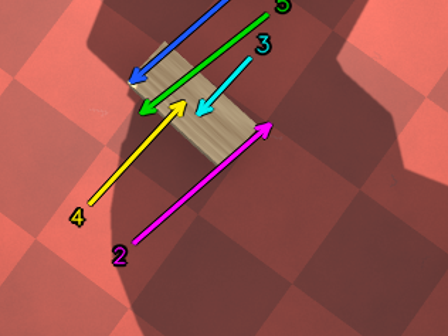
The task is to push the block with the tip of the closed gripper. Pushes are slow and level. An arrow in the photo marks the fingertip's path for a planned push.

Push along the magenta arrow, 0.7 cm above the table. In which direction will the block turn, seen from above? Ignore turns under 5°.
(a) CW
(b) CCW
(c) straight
b
